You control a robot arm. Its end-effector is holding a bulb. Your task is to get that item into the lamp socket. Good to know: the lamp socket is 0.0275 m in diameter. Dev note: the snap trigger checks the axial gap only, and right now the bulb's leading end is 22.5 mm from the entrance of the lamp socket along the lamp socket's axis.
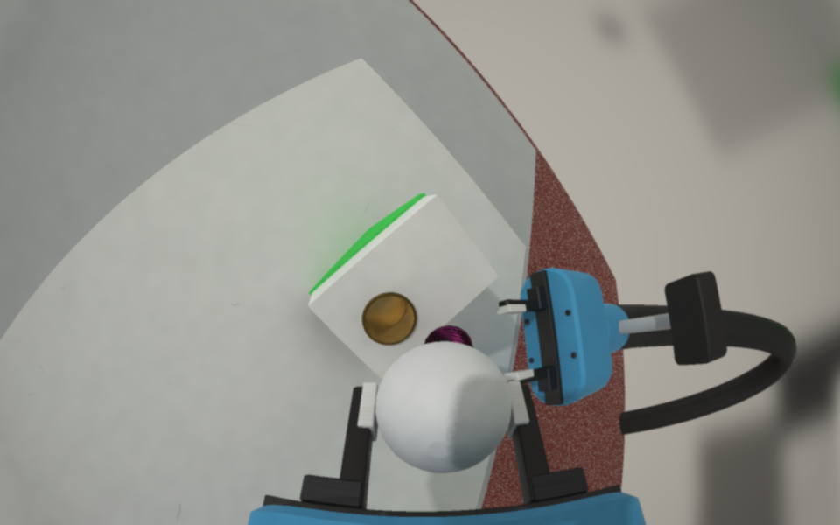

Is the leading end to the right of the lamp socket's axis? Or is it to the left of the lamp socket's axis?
right
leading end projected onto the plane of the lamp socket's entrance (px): (436, 332)
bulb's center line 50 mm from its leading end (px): (444, 398)
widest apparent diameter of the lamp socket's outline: 49 px
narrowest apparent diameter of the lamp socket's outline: 46 px
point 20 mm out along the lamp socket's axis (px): (395, 332)
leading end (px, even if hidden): (448, 347)
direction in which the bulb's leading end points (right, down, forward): [0.11, -0.15, 0.98]
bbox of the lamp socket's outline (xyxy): [365, 296, 414, 342]
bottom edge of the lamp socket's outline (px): (390, 342)
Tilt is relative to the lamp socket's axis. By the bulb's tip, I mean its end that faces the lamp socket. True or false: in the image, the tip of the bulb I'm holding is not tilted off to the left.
True
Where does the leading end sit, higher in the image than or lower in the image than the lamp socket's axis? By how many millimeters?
lower, 9.8 mm
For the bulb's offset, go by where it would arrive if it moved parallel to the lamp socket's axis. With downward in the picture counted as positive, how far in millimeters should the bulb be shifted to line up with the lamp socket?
-9.8 mm
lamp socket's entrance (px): (389, 320)
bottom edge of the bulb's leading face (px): (448, 367)
